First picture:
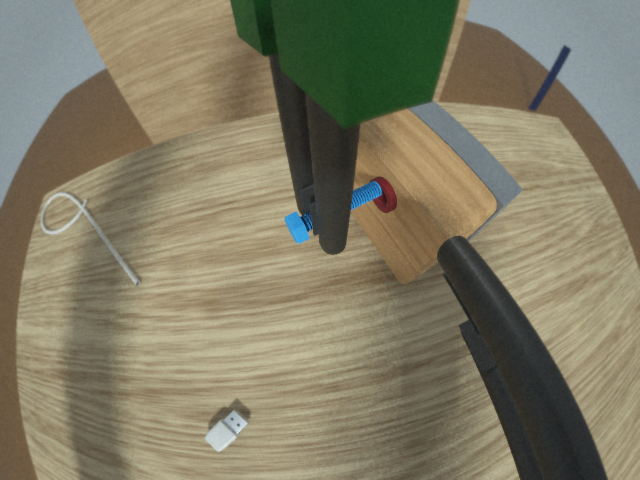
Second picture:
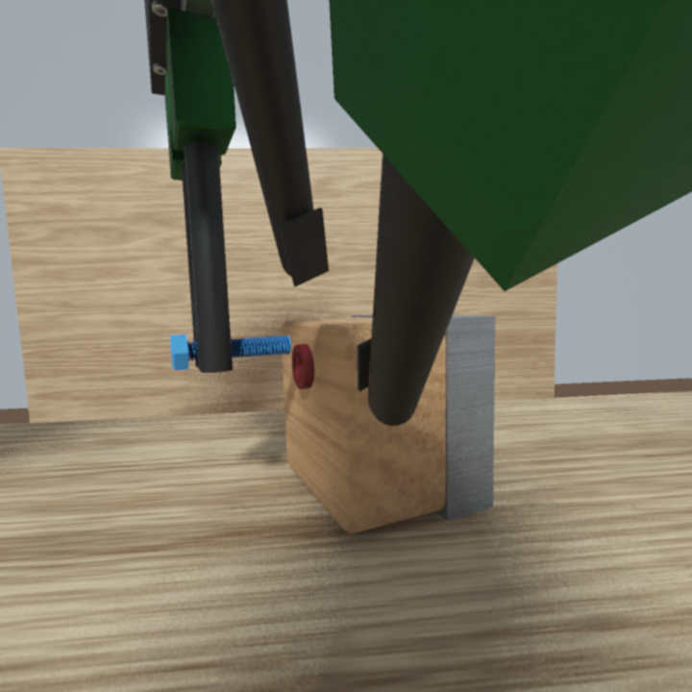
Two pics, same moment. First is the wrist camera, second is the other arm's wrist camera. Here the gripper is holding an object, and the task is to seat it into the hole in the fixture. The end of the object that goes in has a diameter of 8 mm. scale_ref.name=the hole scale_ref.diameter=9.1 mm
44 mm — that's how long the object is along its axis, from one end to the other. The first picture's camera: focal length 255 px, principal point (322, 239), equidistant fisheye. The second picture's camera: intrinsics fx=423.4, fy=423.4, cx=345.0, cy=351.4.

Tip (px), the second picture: (288, 344)
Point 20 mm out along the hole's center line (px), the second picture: (249, 371)
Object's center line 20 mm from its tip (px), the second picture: (238, 348)
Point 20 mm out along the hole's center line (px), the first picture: (345, 213)

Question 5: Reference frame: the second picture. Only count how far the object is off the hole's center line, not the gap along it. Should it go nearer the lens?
No
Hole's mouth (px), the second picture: (298, 366)
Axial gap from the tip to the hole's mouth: 4 mm
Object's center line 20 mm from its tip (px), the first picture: (340, 206)

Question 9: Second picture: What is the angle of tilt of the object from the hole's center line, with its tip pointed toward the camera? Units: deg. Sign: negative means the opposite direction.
0

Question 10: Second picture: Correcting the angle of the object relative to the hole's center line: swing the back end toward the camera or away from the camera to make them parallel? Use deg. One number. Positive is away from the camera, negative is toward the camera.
0
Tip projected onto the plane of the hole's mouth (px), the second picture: (297, 344)
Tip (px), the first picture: (376, 188)
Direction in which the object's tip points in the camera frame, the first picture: [0.87, -0.45, 0.19]
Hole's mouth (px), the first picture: (379, 196)
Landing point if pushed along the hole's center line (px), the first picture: (383, 185)
